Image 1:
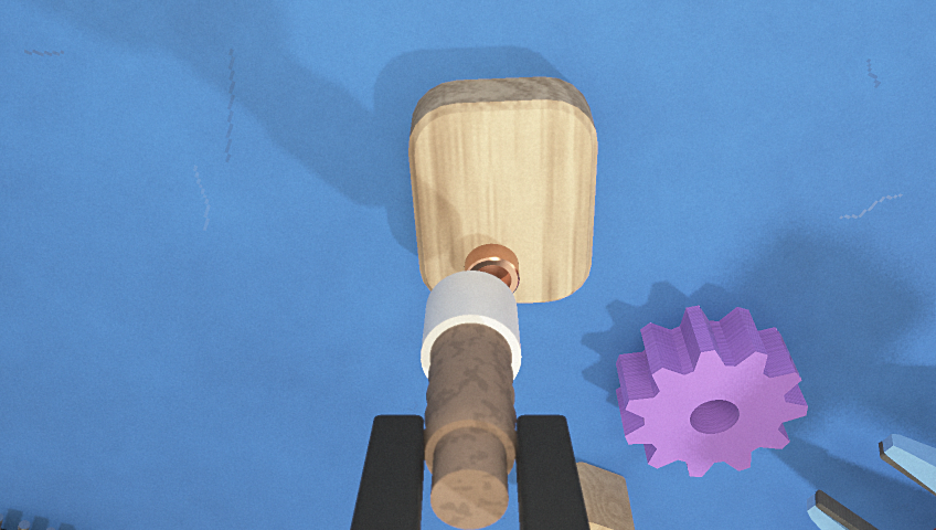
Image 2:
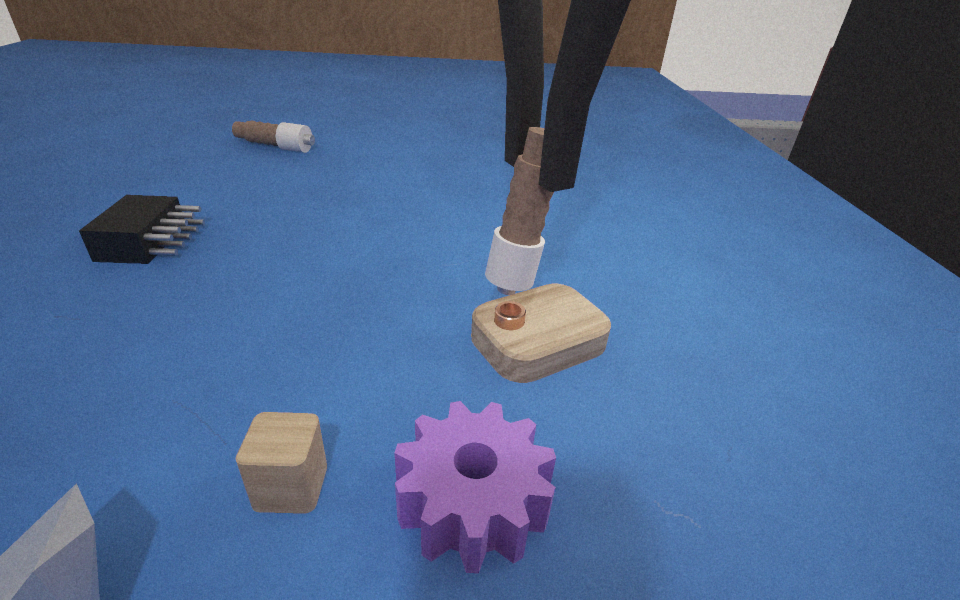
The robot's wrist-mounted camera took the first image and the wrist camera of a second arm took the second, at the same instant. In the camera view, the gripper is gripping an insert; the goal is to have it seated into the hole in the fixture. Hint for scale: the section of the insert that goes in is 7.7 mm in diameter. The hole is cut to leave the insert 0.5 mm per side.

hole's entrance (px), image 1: (492, 280)
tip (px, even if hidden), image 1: (471, 298)
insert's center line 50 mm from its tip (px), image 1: (470, 447)
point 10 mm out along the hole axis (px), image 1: (493, 309)
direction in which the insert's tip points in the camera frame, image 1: [0.01, -0.45, 0.89]
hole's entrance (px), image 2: (510, 309)
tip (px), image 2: (506, 290)
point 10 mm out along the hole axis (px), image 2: (512, 288)
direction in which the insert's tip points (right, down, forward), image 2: [-0.19, 0.85, 0.50]
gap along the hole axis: 0.6 cm
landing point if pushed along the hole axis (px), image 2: (504, 303)
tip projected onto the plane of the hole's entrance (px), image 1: (471, 280)
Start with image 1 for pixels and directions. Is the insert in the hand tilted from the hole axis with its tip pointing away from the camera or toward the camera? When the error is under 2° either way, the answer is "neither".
away
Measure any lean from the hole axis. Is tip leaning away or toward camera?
away
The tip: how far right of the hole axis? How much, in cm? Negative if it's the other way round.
-0.5
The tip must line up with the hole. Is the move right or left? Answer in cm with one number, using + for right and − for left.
+0.5
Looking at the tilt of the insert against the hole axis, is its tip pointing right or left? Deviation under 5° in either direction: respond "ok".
ok
